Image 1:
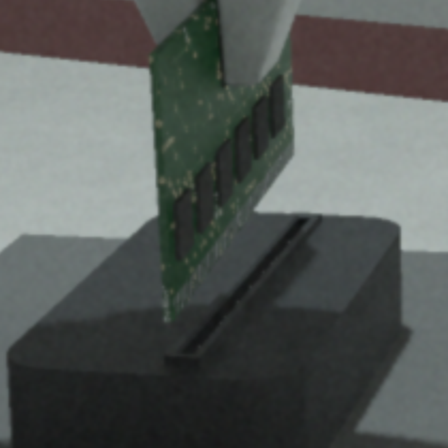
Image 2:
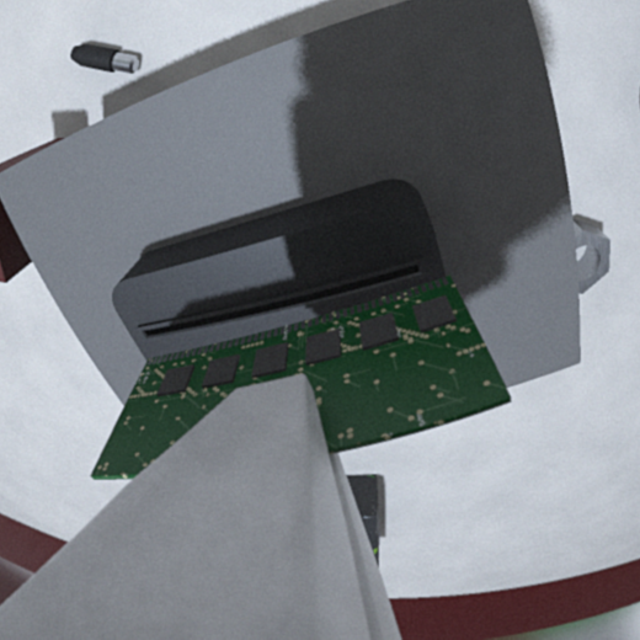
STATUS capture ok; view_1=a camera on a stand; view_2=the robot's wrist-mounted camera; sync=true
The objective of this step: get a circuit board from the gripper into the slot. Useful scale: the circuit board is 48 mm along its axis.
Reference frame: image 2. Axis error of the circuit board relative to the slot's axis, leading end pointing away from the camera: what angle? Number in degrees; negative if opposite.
3
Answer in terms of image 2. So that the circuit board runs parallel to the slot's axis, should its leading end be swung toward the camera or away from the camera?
Toward
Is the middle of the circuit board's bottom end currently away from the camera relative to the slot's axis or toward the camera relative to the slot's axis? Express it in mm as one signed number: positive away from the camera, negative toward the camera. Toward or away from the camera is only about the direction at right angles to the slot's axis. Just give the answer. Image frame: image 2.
-4.3
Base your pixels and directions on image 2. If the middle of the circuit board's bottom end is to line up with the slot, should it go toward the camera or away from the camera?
Away
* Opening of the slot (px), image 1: [250, 277]
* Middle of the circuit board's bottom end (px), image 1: [235, 231]
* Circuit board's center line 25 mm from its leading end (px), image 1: [229, 105]
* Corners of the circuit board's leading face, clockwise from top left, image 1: [284, 158], [292, 158], [176, 318], [167, 317]
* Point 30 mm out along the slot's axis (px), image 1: [246, 126]
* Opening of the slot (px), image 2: [267, 308]
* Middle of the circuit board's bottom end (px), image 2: [288, 326]
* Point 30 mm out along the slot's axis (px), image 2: [247, 374]
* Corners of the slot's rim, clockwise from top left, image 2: [146, 331], [413, 267], [415, 274], [150, 336]
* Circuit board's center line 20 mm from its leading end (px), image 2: [283, 373]
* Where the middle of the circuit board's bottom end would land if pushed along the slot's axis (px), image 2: [293, 304]
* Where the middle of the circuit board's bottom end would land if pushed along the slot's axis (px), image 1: [237, 289]
